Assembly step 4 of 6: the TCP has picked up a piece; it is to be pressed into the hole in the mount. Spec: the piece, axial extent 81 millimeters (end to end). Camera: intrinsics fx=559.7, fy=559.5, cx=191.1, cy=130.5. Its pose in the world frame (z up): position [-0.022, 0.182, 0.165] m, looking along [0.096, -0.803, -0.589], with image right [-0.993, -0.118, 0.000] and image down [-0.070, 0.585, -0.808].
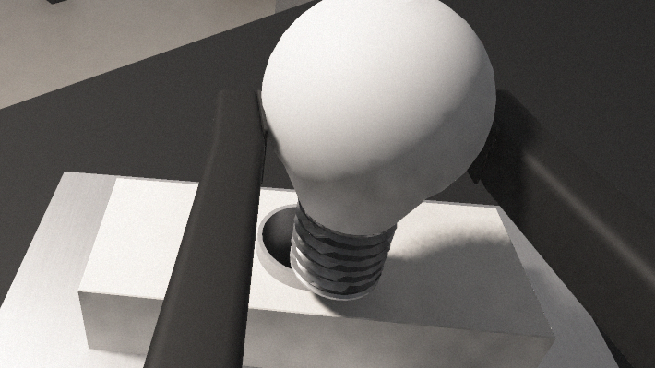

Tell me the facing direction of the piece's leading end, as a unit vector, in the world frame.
[0.00, 0.00, -1.00]

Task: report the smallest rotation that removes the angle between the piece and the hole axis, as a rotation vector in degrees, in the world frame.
[0, 0, 0]

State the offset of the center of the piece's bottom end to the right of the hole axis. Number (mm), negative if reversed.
9

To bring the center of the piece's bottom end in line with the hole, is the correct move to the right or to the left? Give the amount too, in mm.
9 mm left

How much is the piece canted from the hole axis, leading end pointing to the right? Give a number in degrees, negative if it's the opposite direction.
0

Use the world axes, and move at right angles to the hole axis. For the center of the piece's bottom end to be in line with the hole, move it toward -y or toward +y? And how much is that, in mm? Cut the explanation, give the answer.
11 mm -y

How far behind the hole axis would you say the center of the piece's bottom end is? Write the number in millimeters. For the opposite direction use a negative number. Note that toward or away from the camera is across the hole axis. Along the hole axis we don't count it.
-9

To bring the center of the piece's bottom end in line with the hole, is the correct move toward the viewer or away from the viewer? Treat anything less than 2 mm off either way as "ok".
Away

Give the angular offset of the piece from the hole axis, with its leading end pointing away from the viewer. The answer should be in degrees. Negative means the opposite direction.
0

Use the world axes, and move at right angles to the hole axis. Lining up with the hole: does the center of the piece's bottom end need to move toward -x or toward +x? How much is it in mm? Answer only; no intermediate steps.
7 mm +x

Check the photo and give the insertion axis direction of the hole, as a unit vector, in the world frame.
[0.00, 0.00, -1.00]

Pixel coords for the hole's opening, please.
(307, 238)

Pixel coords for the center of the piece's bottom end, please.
(334, 265)

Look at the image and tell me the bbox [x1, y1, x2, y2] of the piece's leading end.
[292, 234, 376, 299]

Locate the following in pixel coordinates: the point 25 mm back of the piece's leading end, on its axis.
(348, 200)

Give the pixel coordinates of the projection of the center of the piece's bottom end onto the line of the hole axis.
(307, 235)

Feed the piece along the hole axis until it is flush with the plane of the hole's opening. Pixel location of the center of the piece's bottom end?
(333, 267)
